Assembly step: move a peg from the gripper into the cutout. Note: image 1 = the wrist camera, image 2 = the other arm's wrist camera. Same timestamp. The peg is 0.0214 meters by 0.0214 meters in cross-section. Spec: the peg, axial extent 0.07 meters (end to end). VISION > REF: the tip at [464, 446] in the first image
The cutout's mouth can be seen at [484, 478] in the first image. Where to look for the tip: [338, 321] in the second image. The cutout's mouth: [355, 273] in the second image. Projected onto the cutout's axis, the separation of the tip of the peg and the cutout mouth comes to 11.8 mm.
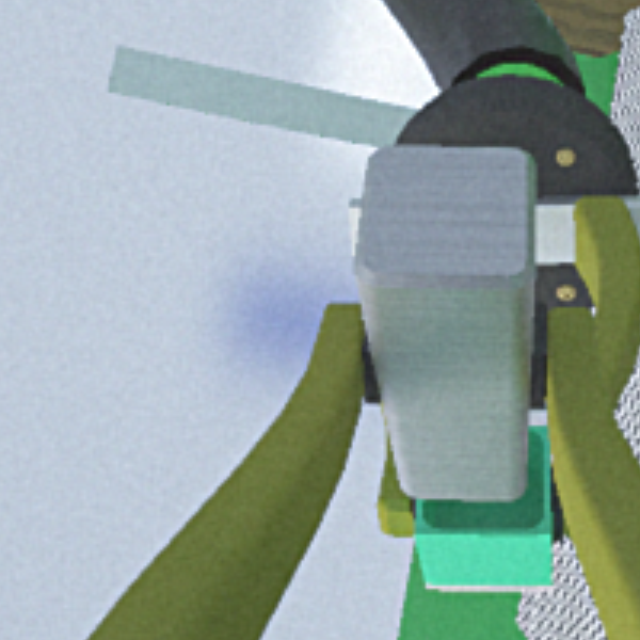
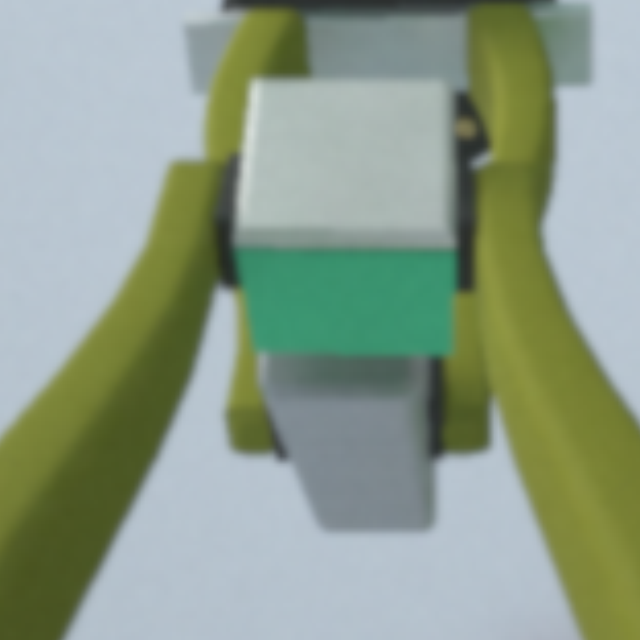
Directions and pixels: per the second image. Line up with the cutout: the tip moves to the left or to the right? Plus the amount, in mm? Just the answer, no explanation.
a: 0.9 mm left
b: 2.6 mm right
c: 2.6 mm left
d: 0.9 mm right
b
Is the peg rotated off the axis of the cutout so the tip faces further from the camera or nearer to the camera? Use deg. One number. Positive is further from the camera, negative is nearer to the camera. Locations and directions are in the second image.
-9
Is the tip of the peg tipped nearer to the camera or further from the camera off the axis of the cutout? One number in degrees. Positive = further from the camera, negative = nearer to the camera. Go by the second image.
-9
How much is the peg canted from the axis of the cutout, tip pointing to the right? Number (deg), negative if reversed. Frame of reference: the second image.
-3
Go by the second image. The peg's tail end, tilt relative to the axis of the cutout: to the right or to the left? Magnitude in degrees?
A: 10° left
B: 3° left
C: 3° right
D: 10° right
C
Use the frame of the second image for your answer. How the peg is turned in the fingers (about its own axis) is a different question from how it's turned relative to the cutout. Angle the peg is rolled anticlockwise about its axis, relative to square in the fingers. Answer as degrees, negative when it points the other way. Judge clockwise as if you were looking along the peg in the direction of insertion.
0
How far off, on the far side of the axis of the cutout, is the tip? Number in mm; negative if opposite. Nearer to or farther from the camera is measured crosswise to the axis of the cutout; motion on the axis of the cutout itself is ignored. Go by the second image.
0.8
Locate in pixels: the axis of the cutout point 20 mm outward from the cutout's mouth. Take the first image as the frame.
[477, 416]
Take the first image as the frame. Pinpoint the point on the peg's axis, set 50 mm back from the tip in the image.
[453, 296]
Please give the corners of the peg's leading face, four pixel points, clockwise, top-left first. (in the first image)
[413, 396], [520, 399], [518, 497], [407, 494]
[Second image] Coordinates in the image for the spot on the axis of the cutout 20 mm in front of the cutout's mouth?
[360, 357]
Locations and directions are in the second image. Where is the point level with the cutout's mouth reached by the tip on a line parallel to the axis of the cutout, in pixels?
[334, 270]
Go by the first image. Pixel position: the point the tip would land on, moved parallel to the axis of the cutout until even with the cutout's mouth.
[469, 480]
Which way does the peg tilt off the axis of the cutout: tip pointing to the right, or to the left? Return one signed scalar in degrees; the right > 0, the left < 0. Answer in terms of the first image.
-1
